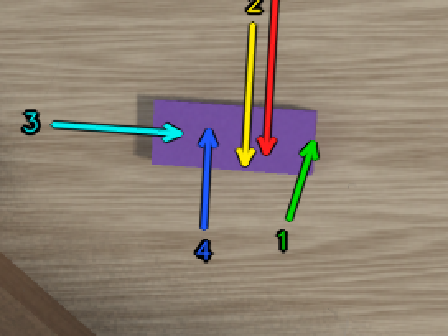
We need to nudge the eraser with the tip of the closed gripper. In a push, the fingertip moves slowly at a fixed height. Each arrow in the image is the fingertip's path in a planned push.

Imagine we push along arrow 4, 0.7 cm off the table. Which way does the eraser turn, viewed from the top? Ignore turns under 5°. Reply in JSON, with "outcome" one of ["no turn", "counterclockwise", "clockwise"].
{"outcome": "clockwise"}

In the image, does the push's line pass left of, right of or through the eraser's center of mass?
Left of it

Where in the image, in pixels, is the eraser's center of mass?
(235, 137)

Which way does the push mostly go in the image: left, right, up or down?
up
